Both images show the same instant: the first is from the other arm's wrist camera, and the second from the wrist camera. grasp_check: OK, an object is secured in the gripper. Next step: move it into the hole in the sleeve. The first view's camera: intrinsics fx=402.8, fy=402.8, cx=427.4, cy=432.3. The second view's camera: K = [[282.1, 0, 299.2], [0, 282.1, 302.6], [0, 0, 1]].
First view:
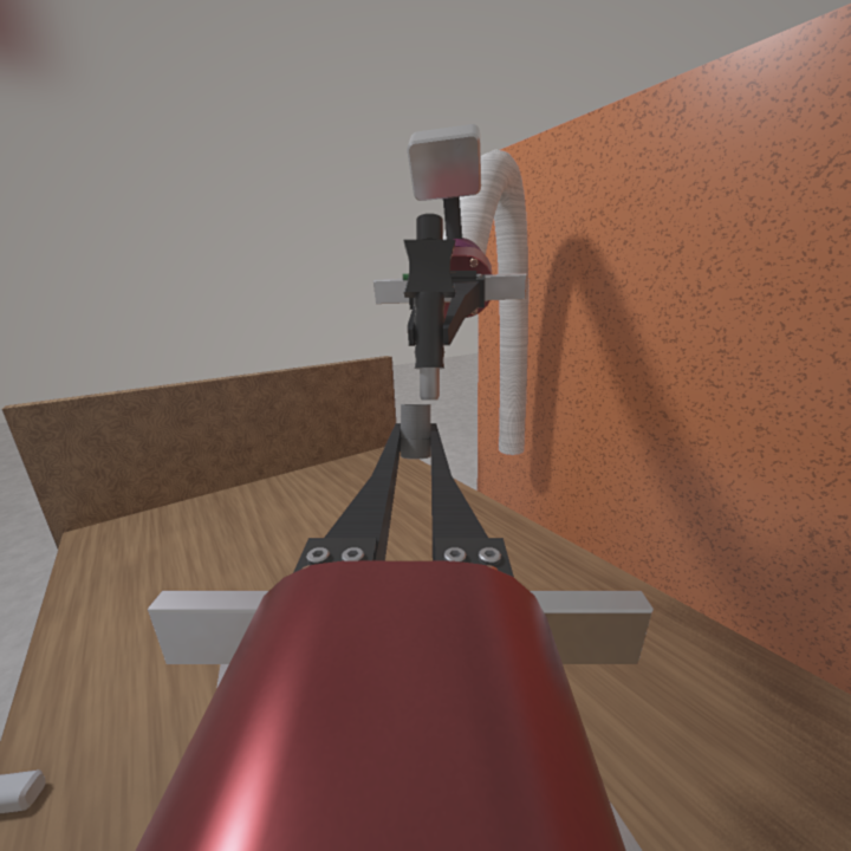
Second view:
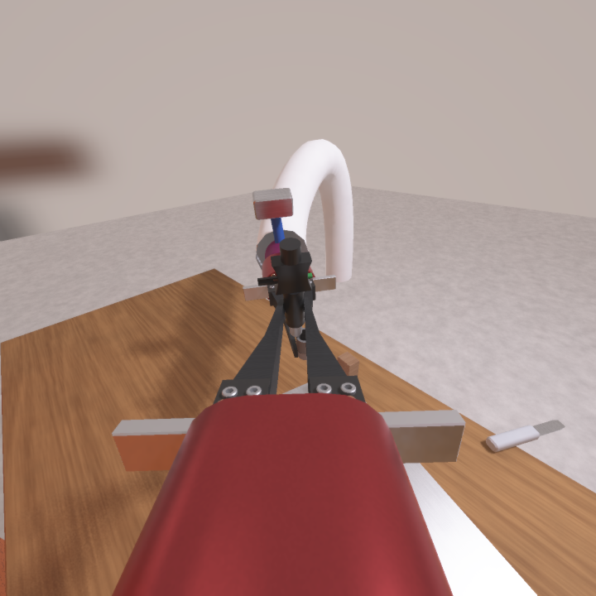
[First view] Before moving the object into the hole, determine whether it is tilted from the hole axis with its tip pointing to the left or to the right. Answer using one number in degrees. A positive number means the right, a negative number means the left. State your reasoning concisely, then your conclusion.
Tip at (429, 400)
50 mm back along its center line: (429, 285)
If it were straight, that would be at (429, 285)
The difference has a component of 0.0 px to the right
At about 2.28 px/mm, that's 0.0 / 2.28 = 0.0 mm
Its rear end leans asin(0.0 / 50) = 0° that way
Answer: 0
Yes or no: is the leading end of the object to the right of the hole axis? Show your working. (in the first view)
Tip at (429, 400), hole at (415, 404)
Gap along the axis ≈ 2.0 mm
Pushed straight in, it lands at (429, 404)
Its miss has a component of 13.8 px to the right
Scale that way ≈ 2.22 px/mm
Offset = 13.8 / 2.22 = 6.2 mm
Answer: yes
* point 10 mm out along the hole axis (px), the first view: (415, 382)
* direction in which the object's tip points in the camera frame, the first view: [0.00, 1.00, 0.08]
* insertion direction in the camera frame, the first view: [0.00, 1.00, 0.08]
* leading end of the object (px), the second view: (296, 332)
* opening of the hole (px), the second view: (304, 334)
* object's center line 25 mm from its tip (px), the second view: (294, 310)
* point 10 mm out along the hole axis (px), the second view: (304, 326)
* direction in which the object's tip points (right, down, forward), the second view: [0.03, 0.68, 0.73]
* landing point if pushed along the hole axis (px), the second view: (296, 334)
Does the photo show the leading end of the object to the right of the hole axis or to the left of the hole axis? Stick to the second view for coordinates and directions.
left
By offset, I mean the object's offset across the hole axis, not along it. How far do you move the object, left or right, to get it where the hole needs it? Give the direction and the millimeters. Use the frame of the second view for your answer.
6.4 mm right
